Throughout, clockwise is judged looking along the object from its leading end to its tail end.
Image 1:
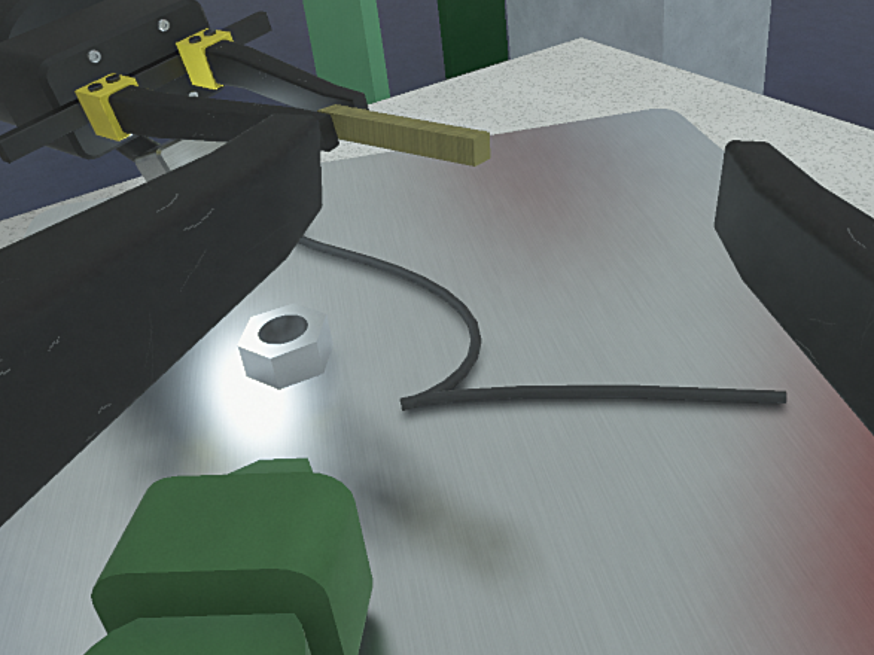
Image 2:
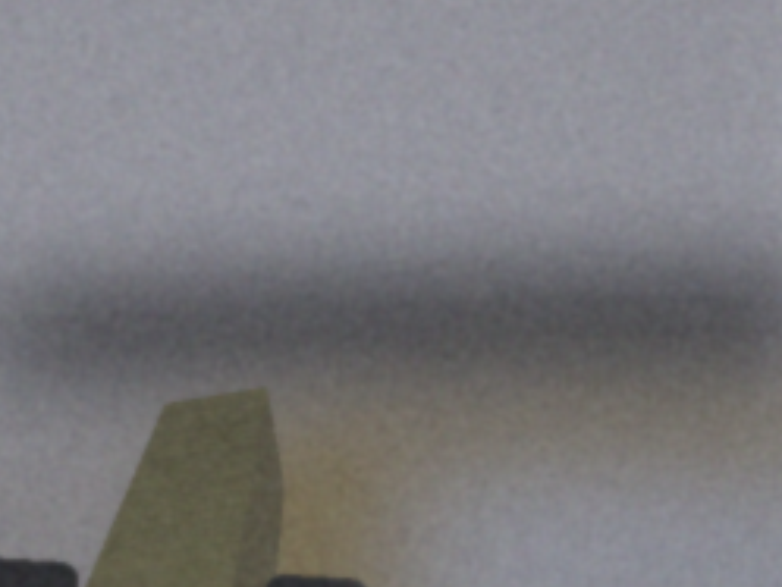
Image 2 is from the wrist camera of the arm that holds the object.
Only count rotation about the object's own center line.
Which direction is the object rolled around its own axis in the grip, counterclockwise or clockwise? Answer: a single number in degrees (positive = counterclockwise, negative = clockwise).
-14

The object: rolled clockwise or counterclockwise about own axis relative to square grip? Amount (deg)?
clockwise, 14°
